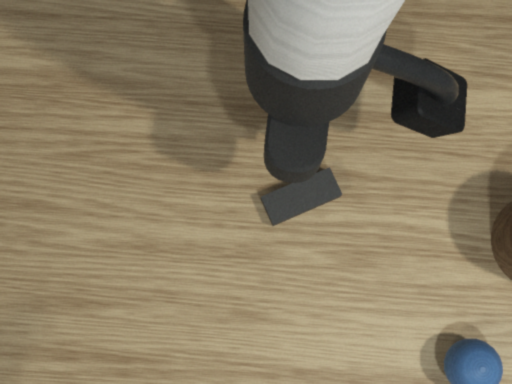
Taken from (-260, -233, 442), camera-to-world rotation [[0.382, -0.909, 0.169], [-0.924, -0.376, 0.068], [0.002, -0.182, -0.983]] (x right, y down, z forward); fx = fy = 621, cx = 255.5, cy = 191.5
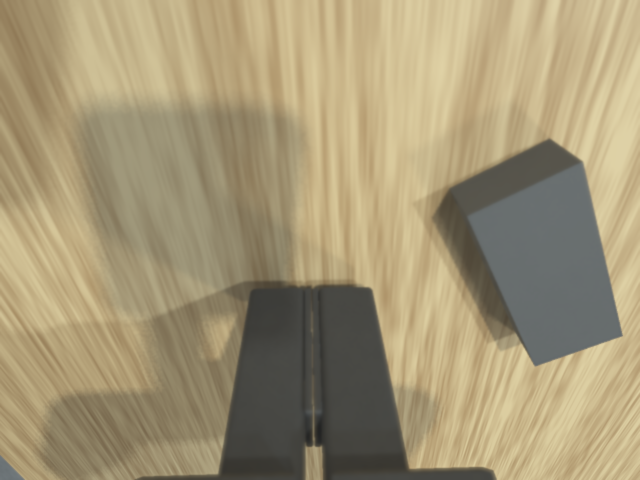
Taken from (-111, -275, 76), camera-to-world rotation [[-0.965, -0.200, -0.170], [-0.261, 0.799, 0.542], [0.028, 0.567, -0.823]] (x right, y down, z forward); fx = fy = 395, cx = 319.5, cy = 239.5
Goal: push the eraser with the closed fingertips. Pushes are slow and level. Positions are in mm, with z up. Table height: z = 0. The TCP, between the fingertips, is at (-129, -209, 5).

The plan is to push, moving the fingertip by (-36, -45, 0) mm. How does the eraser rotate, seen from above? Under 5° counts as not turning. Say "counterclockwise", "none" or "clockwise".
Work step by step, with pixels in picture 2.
The push goes from (311, 305) to (541, 178).
In picture 2, it goes mostly right.
The center of mass is at (541, 266).
The push's line passes above the center of mass.
Pushing right, above the center of mass, turns it clockwise.
Answer: clockwise

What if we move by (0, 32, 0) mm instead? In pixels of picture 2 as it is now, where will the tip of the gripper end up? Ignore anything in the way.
(284, 383)
